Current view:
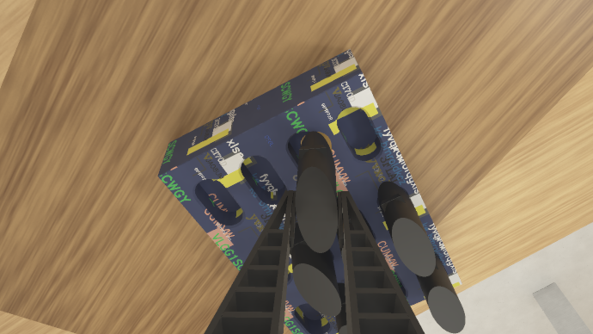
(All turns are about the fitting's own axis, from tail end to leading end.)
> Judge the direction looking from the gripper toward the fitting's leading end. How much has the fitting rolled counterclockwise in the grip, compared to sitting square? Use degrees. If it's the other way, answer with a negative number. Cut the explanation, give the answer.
6
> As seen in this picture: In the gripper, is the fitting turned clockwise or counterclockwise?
Counterclockwise
